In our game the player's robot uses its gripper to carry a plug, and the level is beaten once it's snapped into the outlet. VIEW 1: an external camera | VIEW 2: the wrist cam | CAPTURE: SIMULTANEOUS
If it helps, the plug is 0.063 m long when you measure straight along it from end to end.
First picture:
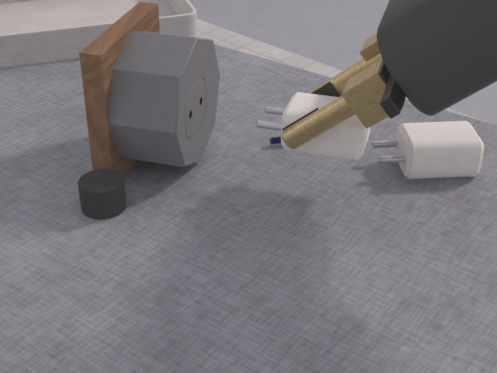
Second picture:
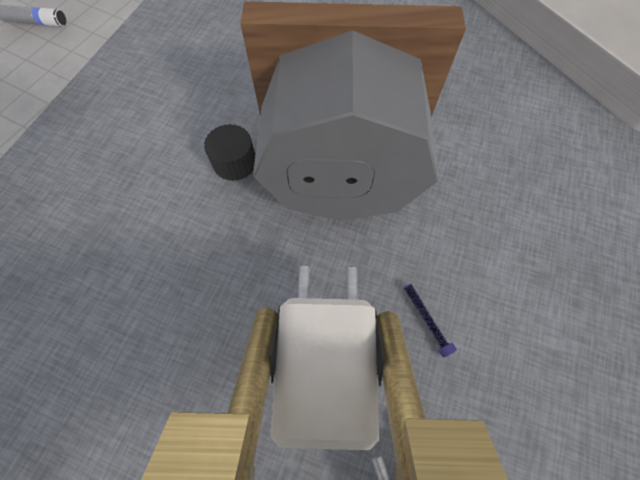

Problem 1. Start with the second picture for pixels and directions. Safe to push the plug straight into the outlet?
Yes. It's lined up and straight, so push it straight in.
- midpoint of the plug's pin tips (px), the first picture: [261, 116]
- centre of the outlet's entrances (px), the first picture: [195, 107]
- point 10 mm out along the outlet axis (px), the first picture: [211, 109]
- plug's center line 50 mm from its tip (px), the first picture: [345, 127]
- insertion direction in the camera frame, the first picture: [-0.96, -0.15, 0.23]
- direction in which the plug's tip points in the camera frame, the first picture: [-0.96, -0.15, 0.23]
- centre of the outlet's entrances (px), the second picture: [330, 180]
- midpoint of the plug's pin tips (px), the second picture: [328, 266]
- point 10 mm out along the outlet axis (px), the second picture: [329, 199]
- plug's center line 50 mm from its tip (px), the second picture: [325, 403]
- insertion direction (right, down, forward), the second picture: [0.03, -0.92, 0.40]
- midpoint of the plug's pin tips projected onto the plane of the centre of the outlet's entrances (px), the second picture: [330, 180]
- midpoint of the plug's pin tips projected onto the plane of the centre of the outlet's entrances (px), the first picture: [195, 107]
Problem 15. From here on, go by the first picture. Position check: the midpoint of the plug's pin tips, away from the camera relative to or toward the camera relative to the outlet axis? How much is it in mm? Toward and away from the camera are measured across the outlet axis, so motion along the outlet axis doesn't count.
0 mm
